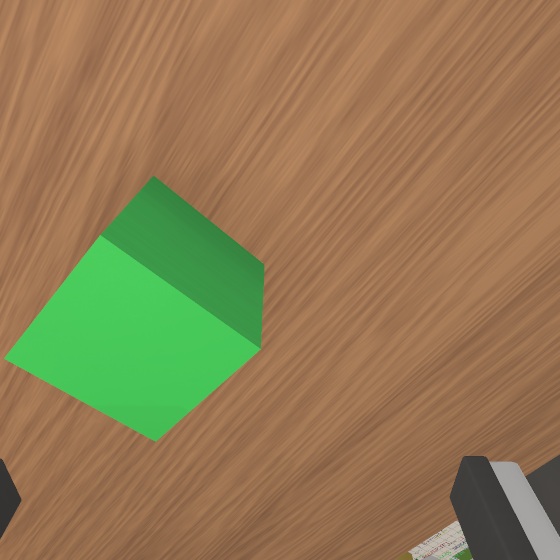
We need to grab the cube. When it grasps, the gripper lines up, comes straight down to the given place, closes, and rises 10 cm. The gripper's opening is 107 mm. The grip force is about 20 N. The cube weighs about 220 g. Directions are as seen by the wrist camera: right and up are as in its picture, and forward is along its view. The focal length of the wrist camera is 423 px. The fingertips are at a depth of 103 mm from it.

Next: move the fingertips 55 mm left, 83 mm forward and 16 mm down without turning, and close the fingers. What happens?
The fingers miss it, and close on air.

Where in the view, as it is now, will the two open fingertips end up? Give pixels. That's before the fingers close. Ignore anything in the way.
[7, 426] and [253, 425]

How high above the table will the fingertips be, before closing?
45 mm

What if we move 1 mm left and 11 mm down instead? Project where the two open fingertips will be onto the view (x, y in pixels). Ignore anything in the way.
[11, 525] and [452, 522]

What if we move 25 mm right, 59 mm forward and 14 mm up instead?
[177, 370] and [456, 370]
